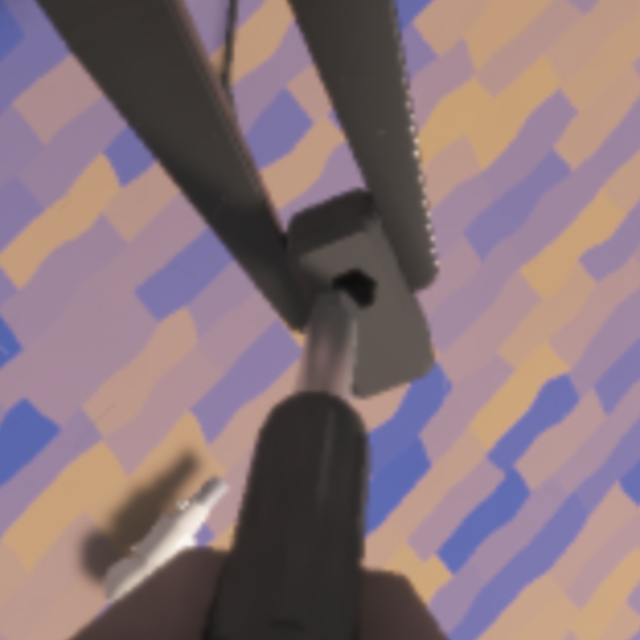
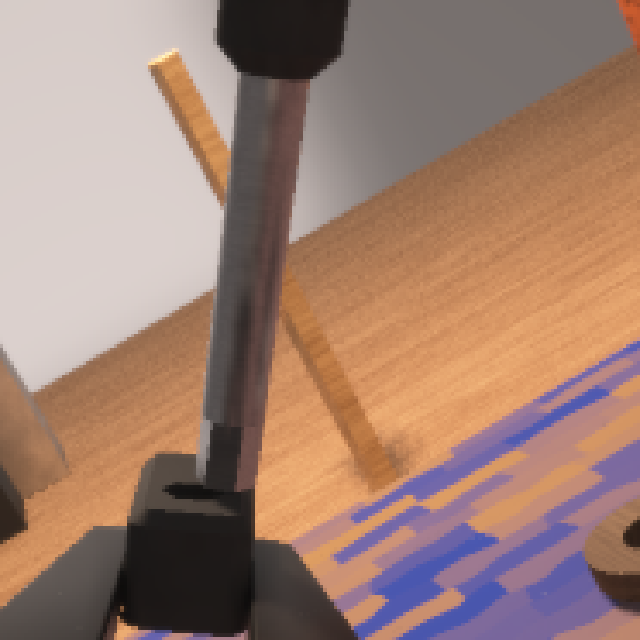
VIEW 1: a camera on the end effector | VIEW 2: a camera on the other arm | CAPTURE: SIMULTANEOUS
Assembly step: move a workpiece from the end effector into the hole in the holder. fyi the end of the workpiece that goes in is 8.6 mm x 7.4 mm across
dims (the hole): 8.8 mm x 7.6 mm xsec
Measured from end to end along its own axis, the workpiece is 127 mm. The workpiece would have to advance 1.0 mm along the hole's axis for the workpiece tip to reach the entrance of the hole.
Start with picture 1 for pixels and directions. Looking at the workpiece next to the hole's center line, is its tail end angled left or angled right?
left
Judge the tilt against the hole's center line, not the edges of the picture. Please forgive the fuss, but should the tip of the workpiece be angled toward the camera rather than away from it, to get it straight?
Yes
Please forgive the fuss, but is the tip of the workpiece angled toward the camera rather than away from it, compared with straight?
No
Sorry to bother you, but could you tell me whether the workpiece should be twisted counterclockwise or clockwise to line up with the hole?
Counterclockwise
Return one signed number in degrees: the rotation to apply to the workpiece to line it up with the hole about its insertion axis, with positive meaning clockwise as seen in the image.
-9.9
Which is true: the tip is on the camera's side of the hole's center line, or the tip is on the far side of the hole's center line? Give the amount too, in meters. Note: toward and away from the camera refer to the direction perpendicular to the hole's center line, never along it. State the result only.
far side, 0.0031 m
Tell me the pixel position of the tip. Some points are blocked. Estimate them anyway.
[334, 311]
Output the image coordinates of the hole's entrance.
[353, 290]
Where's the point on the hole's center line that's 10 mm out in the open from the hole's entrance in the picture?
[355, 315]
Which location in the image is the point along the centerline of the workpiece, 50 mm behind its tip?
[317, 422]
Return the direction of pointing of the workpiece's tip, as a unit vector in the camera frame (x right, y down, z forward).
[0.10, -0.43, 0.90]
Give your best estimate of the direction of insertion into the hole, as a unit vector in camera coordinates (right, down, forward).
[0.02, -0.52, 0.85]
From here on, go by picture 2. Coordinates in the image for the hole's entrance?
[192, 491]
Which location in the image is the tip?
[224, 483]
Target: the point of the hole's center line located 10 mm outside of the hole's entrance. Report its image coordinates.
[198, 419]
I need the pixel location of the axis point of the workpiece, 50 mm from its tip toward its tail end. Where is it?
[270, 107]
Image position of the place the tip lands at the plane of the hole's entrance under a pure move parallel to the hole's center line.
[224, 490]
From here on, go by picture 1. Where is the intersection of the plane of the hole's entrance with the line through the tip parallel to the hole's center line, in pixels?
[334, 308]
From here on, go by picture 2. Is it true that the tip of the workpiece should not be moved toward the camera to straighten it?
No
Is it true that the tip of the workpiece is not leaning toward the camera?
Yes
